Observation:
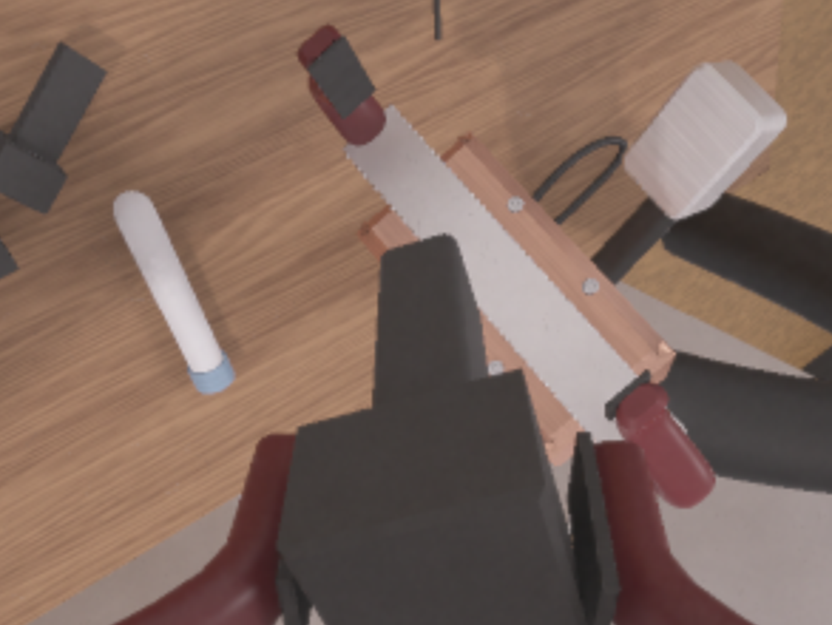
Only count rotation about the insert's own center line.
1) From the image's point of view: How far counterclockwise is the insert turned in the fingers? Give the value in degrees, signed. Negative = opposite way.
17.3
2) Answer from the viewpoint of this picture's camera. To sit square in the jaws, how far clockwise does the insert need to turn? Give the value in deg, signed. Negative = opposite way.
17.3
